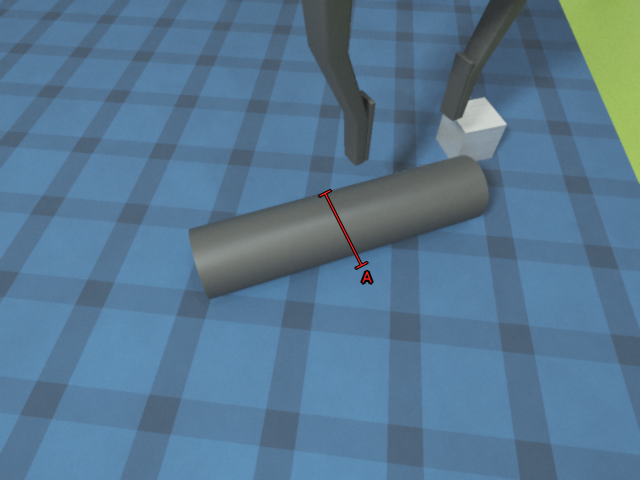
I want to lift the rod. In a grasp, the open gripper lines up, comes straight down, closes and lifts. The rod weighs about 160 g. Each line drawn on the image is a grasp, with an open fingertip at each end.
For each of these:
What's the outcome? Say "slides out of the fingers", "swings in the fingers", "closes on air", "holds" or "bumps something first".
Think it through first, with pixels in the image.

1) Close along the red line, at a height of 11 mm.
Open fingertips: [325, 193] and [361, 265]
Way in: clear.
The fingers overlap it by 27 mm from their tips.
Width at the pads: 37 mm
Once gripped, the pads press on it head-on.
Weight: about 160 g
Center of mass: [342, 223], 2 mm horizontally from the middle of where it's gripped
The pads can hold that.
Answer: holds
